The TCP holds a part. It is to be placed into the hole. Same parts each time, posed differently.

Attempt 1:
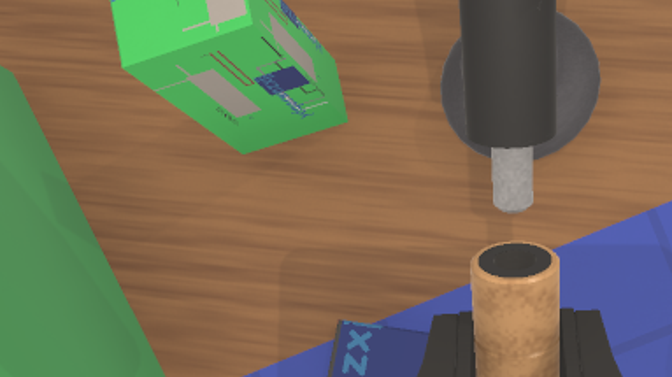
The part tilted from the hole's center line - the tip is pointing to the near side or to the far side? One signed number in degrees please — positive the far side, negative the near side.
0
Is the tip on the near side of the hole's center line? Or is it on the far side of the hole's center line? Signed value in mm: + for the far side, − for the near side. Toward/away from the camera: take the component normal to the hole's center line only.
0.0
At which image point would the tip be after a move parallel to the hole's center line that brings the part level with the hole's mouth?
(514, 260)
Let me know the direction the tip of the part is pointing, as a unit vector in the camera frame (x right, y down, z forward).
[0.03, 0.84, 0.54]
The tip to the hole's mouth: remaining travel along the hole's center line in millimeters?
8.3 mm

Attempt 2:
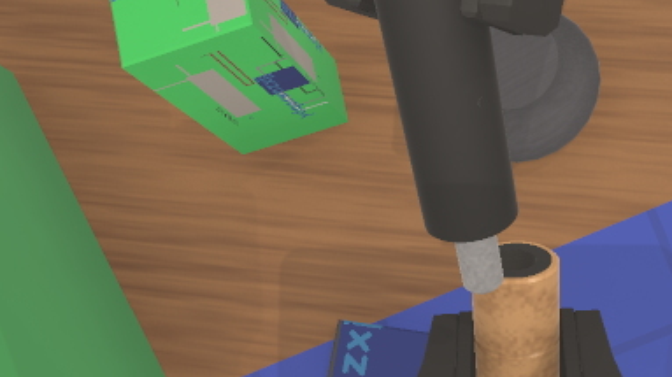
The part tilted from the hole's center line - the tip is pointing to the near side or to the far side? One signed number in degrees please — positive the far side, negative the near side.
6
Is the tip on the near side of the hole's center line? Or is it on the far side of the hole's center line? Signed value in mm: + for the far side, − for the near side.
-10.4
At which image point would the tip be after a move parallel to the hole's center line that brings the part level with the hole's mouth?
(484, 297)
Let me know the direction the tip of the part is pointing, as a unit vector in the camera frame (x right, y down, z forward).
[0.14, 0.77, 0.63]
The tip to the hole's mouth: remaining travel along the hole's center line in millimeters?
1.8 mm
